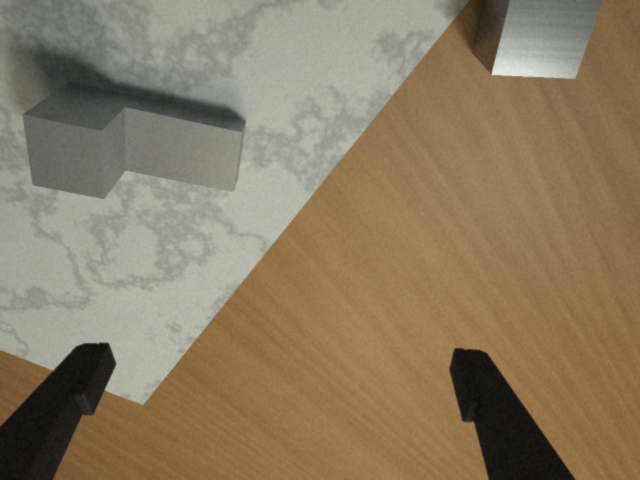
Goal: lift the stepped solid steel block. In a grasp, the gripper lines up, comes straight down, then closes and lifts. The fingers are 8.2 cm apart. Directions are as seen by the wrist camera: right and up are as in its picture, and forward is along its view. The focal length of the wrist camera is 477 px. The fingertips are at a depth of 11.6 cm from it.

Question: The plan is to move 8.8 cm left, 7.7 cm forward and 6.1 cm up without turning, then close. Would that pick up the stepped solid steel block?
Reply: Yes

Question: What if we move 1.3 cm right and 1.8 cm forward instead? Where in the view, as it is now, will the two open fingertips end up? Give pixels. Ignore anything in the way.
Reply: [186, 337] and [478, 341]

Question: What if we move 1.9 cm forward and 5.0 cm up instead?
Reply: [142, 159] and [432, 163]

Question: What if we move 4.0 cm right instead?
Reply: [277, 352] and [616, 357]

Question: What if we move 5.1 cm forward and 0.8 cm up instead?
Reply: [176, 294] and [411, 298]

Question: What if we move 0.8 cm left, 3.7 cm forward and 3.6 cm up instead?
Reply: [139, 213] and [395, 216]

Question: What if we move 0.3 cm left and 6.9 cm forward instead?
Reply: [182, 310] and [394, 313]

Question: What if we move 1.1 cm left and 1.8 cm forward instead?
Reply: [103, 337] and [395, 341]

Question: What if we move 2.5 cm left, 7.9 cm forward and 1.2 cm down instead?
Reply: [137, 337] and [337, 340]
